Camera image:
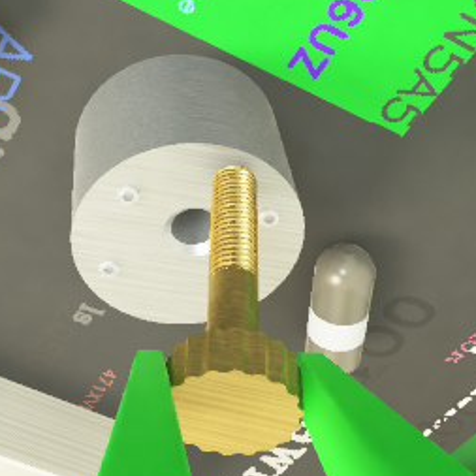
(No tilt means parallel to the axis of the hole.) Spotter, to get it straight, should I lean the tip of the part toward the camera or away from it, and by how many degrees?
Away from the camera, 2°
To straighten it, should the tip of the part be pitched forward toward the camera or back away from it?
The tip should be pitched back away from the camera.
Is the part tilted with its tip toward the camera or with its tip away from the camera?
It's tilted 2° with its tip toward the camera.
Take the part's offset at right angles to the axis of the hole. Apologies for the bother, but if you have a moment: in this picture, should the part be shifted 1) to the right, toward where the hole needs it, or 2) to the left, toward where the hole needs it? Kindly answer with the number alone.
2
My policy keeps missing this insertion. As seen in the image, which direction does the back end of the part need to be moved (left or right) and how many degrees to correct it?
Right, 7 degrees
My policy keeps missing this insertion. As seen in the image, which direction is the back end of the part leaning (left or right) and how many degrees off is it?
Left, 7 degrees
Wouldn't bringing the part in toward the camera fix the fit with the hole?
No
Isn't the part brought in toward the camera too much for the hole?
Yes
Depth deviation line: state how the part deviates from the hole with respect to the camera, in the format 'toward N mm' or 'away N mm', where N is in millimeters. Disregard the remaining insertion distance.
toward 14.1 mm
